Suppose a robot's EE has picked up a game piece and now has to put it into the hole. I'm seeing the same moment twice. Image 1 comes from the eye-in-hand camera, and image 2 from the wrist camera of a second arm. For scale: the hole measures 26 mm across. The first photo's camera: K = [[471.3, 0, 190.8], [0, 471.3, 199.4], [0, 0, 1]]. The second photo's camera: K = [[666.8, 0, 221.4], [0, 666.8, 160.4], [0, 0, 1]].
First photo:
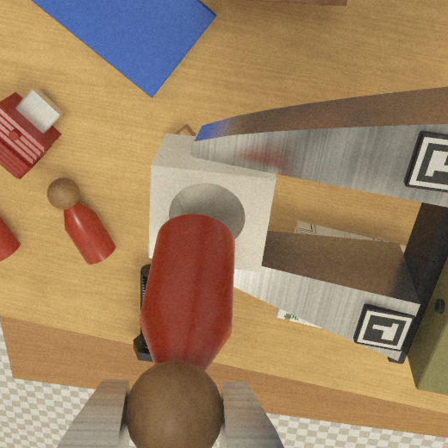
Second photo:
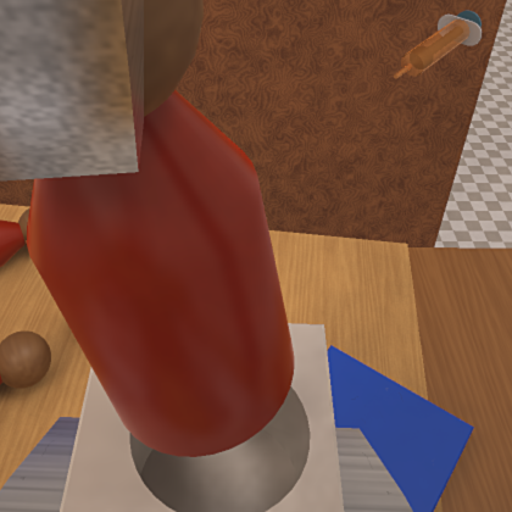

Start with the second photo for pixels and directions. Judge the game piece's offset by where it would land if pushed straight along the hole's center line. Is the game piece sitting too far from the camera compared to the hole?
Yes
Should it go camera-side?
Yes.
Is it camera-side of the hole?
No.
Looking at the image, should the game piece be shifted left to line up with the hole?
No
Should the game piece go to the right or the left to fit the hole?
It should go to the right.
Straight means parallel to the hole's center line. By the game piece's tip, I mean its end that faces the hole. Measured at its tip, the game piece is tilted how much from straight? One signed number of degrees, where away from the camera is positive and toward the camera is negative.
+2°
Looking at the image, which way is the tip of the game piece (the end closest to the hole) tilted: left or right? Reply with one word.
right
